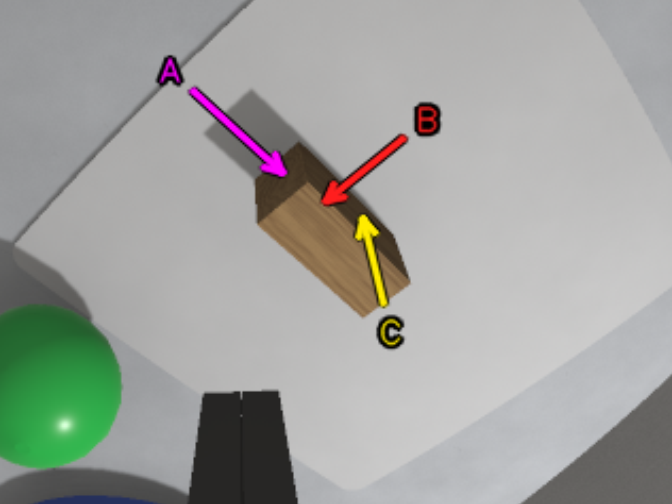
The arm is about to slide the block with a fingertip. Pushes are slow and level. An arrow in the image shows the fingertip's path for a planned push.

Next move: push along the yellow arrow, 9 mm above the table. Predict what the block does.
It slides, and turns counterclockwise by about 15° (seen from above).
